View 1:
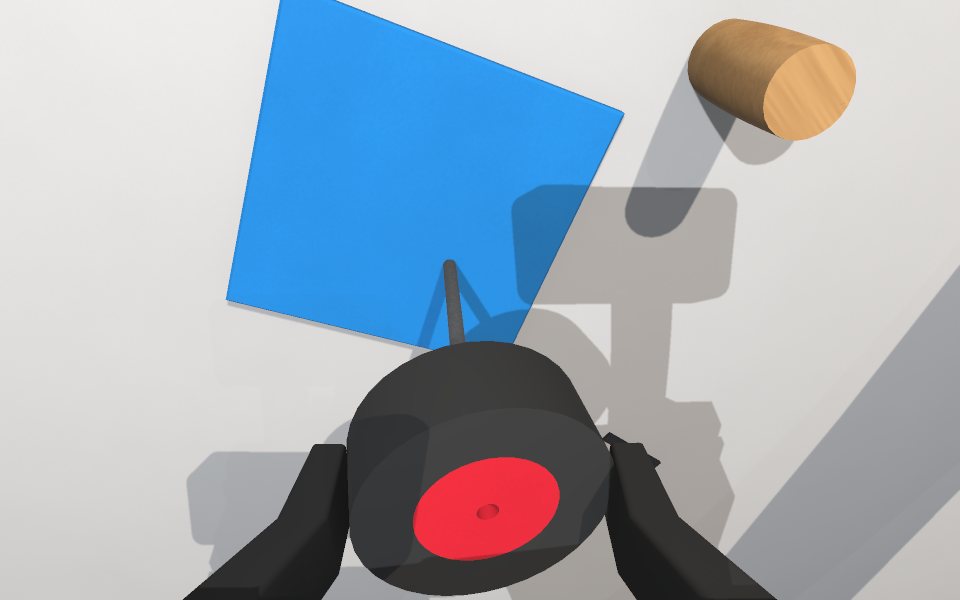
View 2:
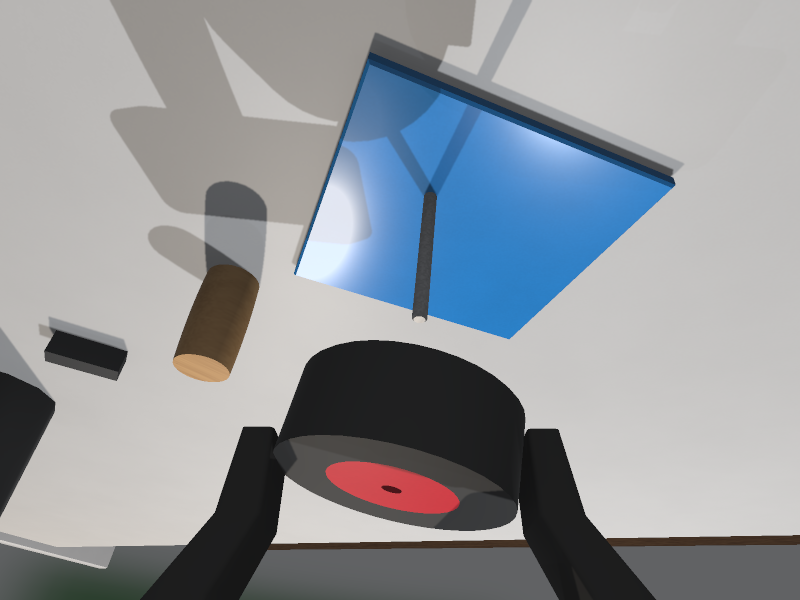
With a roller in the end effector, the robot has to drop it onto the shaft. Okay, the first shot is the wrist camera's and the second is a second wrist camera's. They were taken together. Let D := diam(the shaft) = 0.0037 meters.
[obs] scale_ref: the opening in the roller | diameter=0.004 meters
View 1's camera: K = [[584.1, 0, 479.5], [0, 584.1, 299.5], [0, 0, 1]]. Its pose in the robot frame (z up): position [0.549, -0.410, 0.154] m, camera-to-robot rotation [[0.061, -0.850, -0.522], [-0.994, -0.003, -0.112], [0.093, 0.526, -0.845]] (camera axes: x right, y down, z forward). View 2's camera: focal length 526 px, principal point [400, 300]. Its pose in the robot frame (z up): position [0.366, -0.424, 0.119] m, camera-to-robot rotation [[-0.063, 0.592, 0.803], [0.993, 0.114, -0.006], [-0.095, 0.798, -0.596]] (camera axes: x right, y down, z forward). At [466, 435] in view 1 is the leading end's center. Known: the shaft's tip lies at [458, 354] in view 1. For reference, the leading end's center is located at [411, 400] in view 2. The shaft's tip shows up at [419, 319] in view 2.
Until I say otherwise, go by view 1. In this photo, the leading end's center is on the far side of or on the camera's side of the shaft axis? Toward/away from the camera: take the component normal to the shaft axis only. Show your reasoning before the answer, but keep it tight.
View 1: leading end at [466, 435], shaft at [458, 354]
View 2: leading end at [411, 400], shaft at [419, 319]
Let g be the gap along the axis, d the offset away from view 1's camera, and s the offset to the right in view 1
s ≈ -0.1 mm
In view 1 it looks 15.9 mm out along the axis: 0.61 g + 0.8 d = 15.9
In view 2 it looks 16.9 mm out along the axis: 0.82 g - 0.57 d + 0.05 s = 16.9
Solving: g = 22.5 mm, d = 2.7 mm
Answer: far side
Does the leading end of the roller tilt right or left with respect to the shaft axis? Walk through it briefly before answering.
Leading end at [466, 435]
10 mm back along its center line: [477, 473]
If it were straight, that would be at [470, 474]
The difference has a component of 6.8 px right
At about 5.48 px/mm, that's 6.8 / 5.48 = 1.2 mm
Its back end leans asin(1.2 / 10) = 7° that way, so its leading end points left
Answer: left
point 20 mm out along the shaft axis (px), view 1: [465, 415]
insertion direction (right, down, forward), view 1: [-0.09, -0.53, 0.85]
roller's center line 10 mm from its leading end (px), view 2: [401, 446]
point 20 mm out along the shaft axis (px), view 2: [412, 396]
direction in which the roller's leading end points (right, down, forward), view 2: [0.22, -0.78, 0.58]
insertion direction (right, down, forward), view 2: [0.10, -0.80, 0.60]
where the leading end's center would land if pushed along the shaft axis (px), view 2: [419, 312]
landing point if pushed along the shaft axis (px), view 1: [459, 364]
